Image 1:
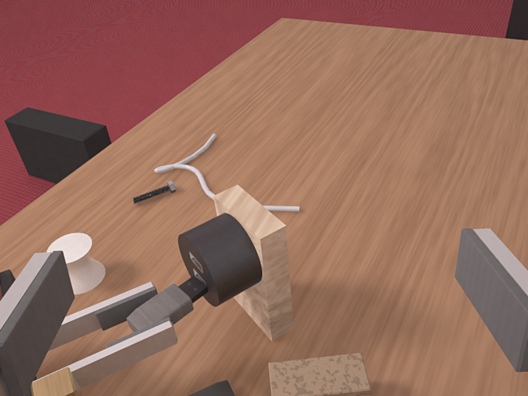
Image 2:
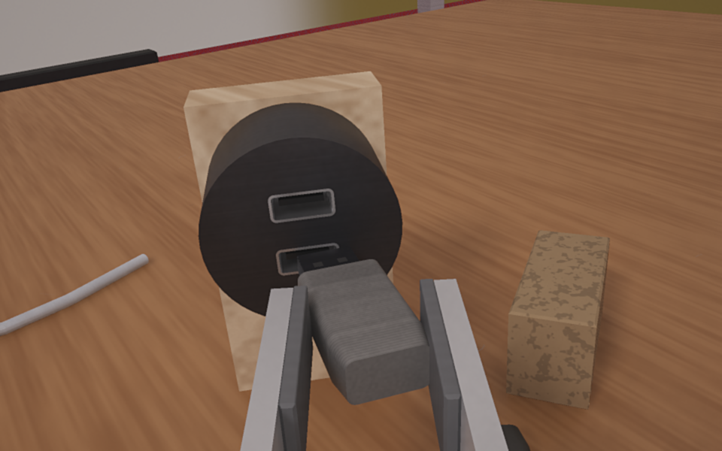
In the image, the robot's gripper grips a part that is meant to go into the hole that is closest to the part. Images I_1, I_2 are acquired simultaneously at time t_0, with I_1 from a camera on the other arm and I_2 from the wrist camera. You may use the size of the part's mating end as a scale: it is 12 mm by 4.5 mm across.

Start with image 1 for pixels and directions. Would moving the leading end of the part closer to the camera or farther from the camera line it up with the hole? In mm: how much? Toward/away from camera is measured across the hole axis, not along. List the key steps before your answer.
Image 1: tip at (201, 283), hole at (199, 278)
Image 2: tip at (324, 259), hole at (308, 259)
Let g be the gap along the axis, d the offset away from image 1's camera, and s the offset downward in image 1
s ≈ 2.4 mm
In image 1 it looks 0.5 mm out along the axis: 0.97 g + 0.23 d = 0.5
In image 2 it looks 3.3 mm across the axis (right is positive): -0.7 d + 0.72 s = 3.3
Solving: g = 1.0 mm, d = -2.2 mm
So: farther, 2.2 mm

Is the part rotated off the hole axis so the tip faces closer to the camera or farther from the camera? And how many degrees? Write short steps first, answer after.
If it were straight, the part would be seen about 77° from end-on
It's seen about 71° from end-on
Its tail end leans 77 - 71 = 6° closer to the camera, so its tip points farther from the camera
So: farther, 6 deg

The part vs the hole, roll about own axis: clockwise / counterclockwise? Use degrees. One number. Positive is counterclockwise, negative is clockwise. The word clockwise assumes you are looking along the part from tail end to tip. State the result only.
-1

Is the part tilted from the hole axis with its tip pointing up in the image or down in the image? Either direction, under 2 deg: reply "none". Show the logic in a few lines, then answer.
Tip at (201, 283)
30 mm back along its center line: (155, 316)
If it were straight, that would be at (151, 310)
The difference has a component of 7.0 px down in the image
At about 1.94 px/mm, that's 7.0 / 1.94 = 3.6 mm
Its tail end leans asin(3.6 / 30) = 7° that way, so its tip points up in the image
So: up

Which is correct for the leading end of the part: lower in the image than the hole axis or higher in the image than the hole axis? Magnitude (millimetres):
lower, 2.4 mm

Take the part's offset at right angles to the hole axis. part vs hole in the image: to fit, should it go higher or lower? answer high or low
high
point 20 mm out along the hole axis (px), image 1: (167, 296)
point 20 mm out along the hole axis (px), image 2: (316, 308)
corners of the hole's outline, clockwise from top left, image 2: (278, 252), (336, 244), (338, 265), (281, 273)
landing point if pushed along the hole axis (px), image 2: (323, 257)
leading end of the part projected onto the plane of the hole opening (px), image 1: (202, 282)

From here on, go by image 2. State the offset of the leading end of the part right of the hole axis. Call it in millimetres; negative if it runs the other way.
3.3

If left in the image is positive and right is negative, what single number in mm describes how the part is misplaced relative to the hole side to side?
-3.3 mm
